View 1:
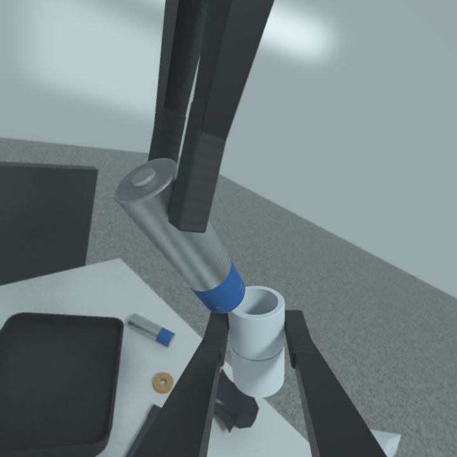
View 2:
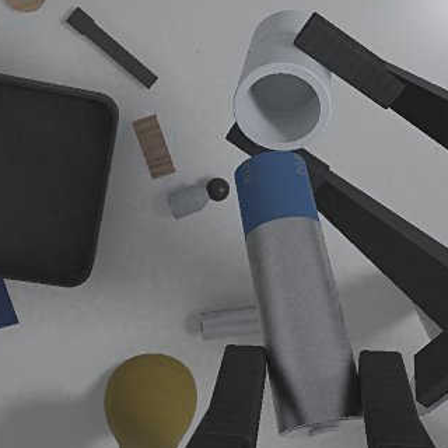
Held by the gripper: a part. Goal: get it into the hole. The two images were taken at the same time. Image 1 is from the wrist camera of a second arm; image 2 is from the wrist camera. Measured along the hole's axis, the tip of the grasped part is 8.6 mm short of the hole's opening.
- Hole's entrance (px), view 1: (255, 300)
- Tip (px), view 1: (224, 293)
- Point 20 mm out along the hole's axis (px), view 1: (254, 264)
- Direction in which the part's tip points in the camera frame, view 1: [0.33, 0.65, 0.69]
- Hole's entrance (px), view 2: (281, 109)
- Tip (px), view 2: (269, 169)
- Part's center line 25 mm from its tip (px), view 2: (286, 248)
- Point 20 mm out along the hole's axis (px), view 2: (276, 143)
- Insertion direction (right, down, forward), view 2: [0.13, -0.51, 0.85]
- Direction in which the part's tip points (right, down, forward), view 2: [-0.15, -0.83, 0.54]
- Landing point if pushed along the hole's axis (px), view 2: (271, 154)
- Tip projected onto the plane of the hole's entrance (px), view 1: (225, 308)

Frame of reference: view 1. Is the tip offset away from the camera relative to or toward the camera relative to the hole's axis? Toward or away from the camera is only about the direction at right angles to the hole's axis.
Toward

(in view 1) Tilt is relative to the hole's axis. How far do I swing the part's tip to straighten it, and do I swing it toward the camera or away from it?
27°, toward the camera

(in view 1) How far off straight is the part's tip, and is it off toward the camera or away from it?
27°, away from the camera

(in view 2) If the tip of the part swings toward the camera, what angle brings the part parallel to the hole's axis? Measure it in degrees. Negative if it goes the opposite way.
-26

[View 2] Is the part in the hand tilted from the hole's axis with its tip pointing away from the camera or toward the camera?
Toward
